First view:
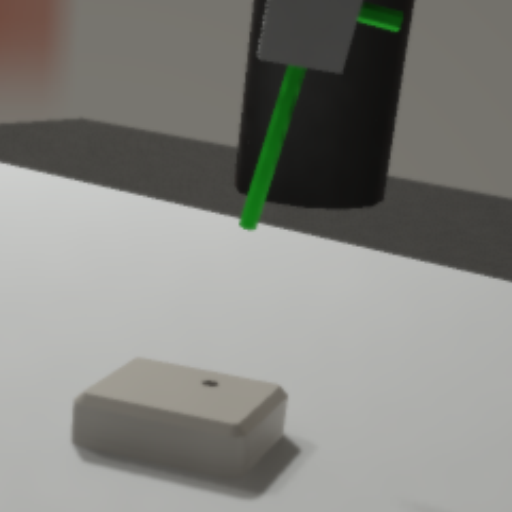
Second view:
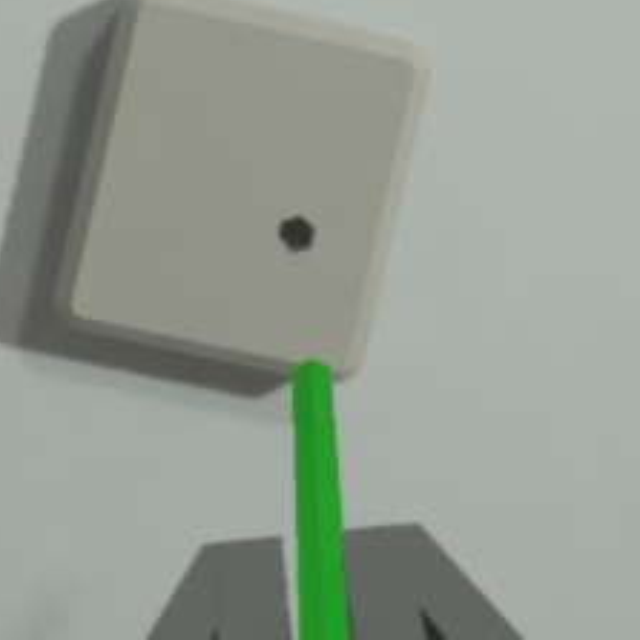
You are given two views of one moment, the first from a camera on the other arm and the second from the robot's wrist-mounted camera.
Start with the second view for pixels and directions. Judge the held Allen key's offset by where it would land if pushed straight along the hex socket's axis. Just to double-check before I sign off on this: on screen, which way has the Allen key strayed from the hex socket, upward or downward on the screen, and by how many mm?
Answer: Downward, 4.0 mm
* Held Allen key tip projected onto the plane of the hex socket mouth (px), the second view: [288, 274]
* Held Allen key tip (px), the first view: [247, 228]
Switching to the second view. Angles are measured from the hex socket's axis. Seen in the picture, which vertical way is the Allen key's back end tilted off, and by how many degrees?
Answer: Down, 11°
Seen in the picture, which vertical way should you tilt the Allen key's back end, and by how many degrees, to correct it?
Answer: Up, 11°
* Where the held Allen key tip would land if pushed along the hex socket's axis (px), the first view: [229, 387]
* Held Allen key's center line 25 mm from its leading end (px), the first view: [287, 99]
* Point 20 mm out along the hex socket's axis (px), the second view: [310, 285]
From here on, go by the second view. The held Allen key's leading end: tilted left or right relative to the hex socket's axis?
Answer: Right
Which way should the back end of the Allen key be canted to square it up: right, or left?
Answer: It should be canted right.
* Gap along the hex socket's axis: 32.2 mm
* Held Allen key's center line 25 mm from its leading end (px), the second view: [322, 582]
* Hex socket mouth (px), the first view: [210, 383]
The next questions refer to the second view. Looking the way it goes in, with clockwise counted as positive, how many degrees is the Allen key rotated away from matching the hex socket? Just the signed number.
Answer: -18
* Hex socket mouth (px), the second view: [296, 234]
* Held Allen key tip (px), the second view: [312, 376]
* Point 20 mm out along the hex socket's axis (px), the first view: [220, 287]
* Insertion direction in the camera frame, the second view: [-0.05, -0.03, 1.00]
